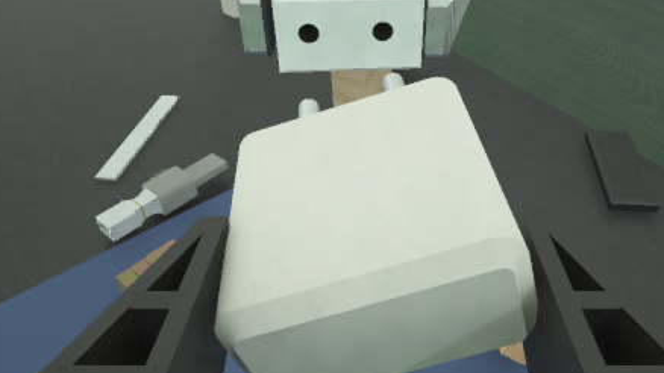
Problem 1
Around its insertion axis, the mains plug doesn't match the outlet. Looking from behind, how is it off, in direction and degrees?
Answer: Counter-clockwise by 16°
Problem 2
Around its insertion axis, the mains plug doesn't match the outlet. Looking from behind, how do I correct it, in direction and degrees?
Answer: Clockwise by 16°
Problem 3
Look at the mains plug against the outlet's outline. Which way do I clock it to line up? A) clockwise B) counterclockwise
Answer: A
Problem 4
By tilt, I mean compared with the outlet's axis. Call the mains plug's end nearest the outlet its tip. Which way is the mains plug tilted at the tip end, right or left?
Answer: Left
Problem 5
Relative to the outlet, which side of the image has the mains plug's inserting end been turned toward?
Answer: Left
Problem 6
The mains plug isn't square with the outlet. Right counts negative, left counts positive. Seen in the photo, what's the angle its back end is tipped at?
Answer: -3°
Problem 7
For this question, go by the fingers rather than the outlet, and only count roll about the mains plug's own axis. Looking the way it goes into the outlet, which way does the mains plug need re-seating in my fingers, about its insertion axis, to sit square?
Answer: Clockwise
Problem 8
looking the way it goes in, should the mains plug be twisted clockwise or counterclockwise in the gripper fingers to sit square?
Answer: clockwise
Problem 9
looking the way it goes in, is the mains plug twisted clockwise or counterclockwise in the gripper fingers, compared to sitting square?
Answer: counterclockwise
